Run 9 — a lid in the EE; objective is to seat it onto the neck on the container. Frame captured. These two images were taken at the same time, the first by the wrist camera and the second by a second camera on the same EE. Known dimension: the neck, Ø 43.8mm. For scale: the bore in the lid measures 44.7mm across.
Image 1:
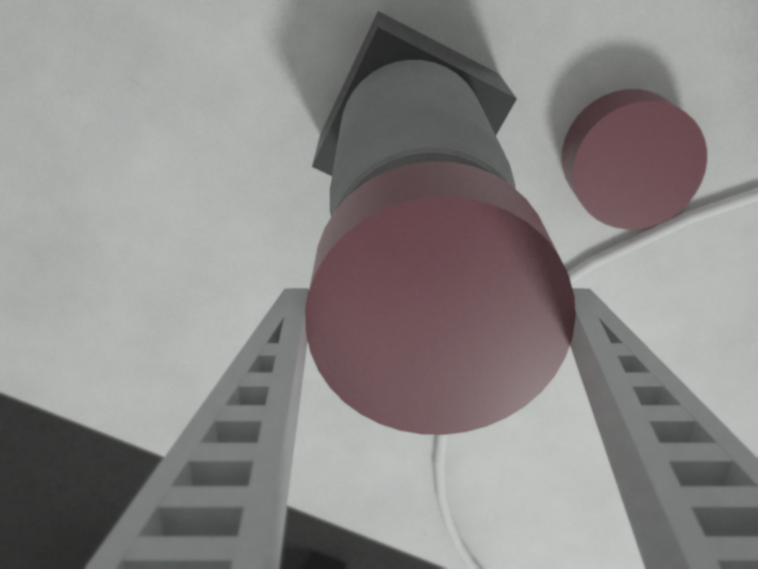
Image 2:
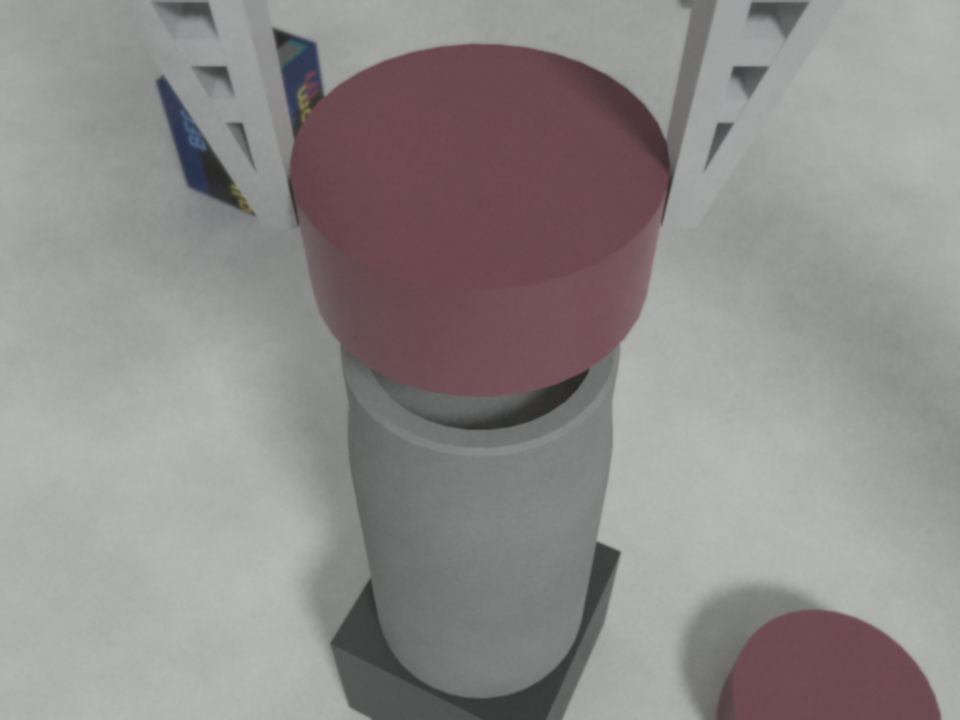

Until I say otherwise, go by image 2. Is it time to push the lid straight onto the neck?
Yes. It's lined up and straight, so push it straight on.
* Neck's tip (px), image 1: [428, 245]
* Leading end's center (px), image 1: [433, 276]
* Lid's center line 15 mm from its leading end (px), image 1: [437, 311]
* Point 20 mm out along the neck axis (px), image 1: [434, 285]
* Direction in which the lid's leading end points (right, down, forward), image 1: [0.00, -0.43, 0.90]
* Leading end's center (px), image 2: [480, 264]
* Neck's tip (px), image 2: [480, 335]
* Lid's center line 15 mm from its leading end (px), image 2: [480, 183]
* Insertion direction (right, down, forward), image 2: [0.00, 0.63, 0.78]
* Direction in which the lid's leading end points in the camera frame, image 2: [0.00, 0.63, 0.78]
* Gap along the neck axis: 15.8 mm
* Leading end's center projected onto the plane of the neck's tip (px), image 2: [480, 335]
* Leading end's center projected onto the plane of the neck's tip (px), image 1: [428, 245]
